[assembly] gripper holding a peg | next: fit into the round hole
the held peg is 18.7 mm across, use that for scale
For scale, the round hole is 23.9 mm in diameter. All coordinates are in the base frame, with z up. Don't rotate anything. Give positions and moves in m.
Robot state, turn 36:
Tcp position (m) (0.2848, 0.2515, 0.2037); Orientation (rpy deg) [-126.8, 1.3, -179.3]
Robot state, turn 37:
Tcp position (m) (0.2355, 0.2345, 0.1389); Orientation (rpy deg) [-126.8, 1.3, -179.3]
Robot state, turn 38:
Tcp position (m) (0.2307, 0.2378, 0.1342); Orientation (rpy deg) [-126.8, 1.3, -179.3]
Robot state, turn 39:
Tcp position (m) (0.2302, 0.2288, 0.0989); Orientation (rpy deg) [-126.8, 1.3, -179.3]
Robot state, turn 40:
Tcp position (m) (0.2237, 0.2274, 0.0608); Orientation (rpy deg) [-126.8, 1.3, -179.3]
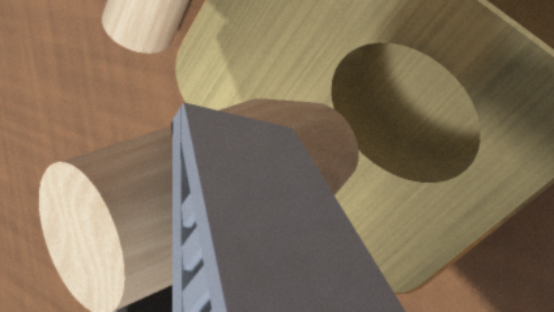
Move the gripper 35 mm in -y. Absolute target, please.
(0.2237, 0.1924, 0.0608)
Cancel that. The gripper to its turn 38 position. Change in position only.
(0.0070, 0.0104, 0.0734)
